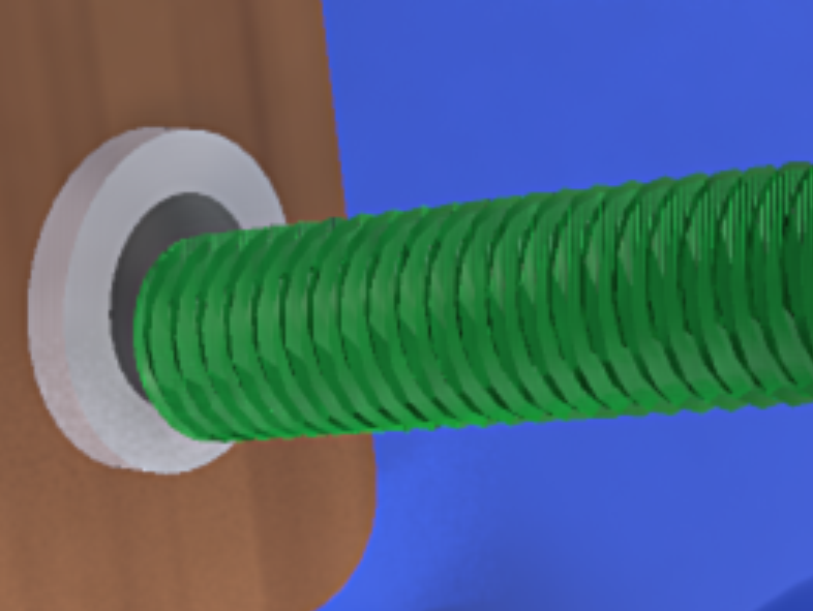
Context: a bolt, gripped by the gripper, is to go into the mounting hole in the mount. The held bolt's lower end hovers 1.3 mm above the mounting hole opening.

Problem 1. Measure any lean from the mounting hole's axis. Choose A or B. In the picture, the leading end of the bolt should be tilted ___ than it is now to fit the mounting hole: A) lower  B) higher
B
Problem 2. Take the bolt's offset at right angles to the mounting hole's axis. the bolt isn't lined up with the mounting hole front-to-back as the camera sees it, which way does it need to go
forward, toward the camera
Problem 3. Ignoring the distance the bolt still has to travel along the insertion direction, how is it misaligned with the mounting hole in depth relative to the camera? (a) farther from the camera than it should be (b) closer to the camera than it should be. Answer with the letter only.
a
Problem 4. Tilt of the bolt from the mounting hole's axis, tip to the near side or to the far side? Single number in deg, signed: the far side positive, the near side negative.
+3
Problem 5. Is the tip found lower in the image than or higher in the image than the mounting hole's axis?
Lower
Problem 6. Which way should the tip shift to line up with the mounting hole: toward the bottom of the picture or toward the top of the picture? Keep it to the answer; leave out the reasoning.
Up
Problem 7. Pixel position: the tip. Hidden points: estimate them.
[203, 339]
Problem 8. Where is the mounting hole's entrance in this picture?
[185, 301]
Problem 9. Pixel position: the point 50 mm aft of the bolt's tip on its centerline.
[777, 285]
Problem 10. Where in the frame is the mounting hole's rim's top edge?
[197, 193]
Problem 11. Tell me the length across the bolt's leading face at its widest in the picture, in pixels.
194 px
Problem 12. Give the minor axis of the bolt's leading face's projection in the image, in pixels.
134 px
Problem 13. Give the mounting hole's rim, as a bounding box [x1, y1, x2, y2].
[109, 193, 255, 410]
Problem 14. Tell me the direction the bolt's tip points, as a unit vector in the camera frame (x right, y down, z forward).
[-0.85, 0.09, 0.52]
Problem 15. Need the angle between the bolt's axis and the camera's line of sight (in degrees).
47°
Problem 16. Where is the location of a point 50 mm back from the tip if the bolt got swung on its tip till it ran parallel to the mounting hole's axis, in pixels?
[795, 404]
